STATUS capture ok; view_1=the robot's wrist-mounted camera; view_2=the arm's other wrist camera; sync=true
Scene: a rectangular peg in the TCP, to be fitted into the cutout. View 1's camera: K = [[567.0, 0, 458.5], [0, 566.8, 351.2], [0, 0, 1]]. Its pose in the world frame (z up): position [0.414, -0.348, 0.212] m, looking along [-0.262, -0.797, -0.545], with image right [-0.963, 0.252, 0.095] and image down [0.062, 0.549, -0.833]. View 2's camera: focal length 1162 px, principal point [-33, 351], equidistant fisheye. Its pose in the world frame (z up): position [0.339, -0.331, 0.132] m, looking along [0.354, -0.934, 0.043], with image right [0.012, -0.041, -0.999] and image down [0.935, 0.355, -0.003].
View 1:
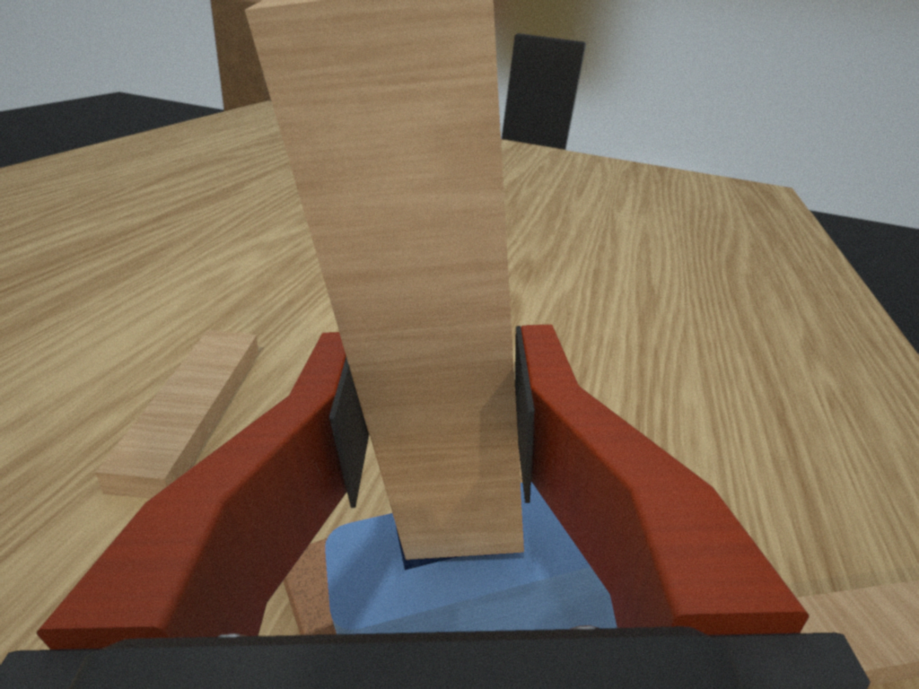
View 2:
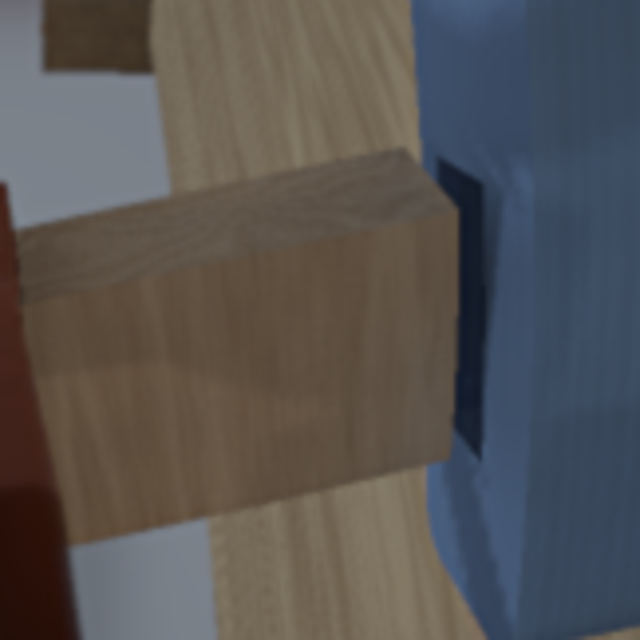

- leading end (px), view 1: [464, 532]
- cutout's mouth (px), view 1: [455, 534]
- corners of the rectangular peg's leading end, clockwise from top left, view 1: [409, 514], [519, 506], [524, 552], [406, 559]
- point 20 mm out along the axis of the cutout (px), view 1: [451, 485]
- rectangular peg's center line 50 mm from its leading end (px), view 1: [441, 396]
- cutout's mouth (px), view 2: [461, 307]
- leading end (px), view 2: [430, 307]
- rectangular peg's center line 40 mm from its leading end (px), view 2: [59, 390]
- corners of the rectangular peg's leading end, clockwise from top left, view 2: [404, 146], [459, 210], [450, 459], [407, 383]
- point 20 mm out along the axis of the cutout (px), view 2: [286, 331]
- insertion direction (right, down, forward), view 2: [0.99, -0.13, -0.09]
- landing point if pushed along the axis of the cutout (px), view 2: [473, 301]
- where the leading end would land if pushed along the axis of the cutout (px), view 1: [465, 543]
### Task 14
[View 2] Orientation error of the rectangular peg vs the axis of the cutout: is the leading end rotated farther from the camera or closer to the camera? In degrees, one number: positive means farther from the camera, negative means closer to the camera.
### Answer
1
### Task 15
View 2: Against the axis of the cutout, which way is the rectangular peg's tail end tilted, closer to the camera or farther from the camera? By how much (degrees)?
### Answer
closer, 1°
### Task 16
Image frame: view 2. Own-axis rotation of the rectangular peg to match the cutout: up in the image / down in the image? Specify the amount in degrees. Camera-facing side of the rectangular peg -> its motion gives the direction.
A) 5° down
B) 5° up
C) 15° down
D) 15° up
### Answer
D
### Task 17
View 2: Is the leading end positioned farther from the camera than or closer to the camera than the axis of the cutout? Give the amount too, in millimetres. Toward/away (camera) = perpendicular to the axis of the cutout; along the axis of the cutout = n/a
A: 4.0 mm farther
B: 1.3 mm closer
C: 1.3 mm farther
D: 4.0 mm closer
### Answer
D
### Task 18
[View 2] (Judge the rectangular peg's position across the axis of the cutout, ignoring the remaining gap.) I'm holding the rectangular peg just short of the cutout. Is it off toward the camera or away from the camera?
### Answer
It's off toward the camera.
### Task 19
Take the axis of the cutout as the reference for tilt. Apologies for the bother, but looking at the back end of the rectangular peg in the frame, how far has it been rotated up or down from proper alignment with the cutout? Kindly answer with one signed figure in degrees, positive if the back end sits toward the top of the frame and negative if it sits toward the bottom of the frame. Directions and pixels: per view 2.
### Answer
-5°
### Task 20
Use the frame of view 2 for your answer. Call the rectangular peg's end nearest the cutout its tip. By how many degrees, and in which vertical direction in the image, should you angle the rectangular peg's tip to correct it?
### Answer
5° down
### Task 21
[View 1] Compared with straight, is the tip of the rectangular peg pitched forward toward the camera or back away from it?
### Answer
The tip is pitched back away from the camera.
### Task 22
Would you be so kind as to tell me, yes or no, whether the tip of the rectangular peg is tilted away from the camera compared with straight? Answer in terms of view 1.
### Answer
Yes
